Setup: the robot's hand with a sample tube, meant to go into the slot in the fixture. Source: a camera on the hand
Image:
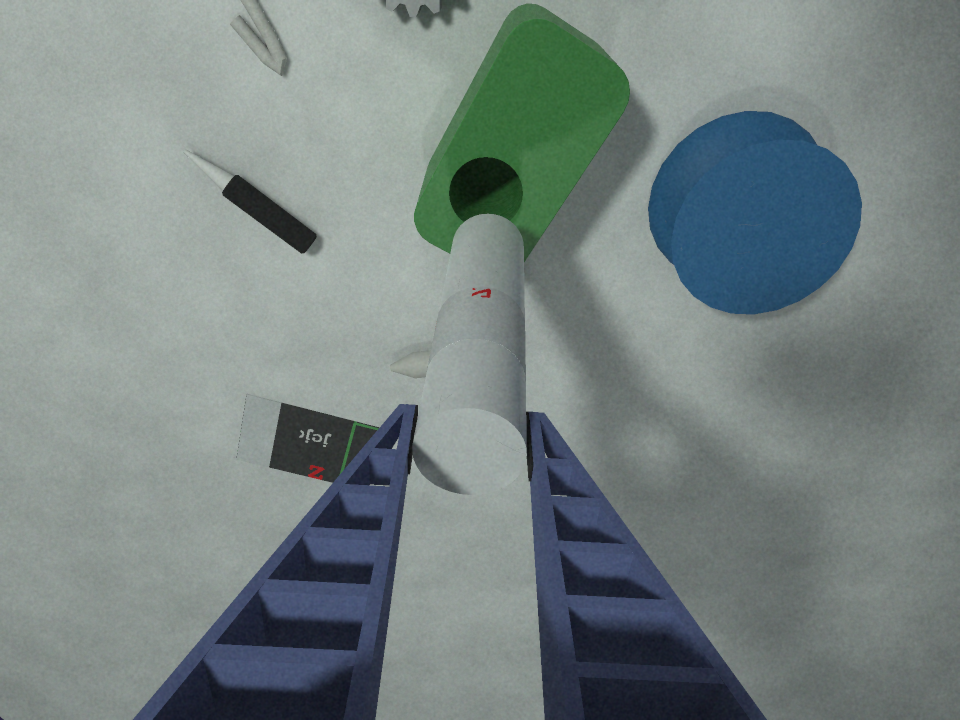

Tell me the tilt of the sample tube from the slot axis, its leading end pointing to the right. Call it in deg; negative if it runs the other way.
+2
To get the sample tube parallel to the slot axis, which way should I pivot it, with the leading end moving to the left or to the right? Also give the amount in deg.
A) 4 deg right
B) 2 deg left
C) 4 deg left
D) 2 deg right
B
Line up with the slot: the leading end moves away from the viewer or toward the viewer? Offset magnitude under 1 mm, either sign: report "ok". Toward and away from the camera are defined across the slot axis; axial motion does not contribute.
Toward
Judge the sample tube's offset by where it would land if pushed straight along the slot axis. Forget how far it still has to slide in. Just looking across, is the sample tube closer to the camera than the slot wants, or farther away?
farther away
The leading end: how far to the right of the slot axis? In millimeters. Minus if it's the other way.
+1.5
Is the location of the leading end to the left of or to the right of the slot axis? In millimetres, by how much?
1.5 mm right
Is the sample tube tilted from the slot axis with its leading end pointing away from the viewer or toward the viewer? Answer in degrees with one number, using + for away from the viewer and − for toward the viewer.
-1
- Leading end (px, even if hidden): (488, 246)
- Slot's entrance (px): (485, 194)
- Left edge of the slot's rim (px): (449, 193)
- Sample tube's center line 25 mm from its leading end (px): (485, 276)
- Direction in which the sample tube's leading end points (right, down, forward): [0.05, -0.56, 0.83]
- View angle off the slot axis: 19 deg
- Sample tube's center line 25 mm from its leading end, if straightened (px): (487, 274)
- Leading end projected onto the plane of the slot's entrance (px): (488, 219)
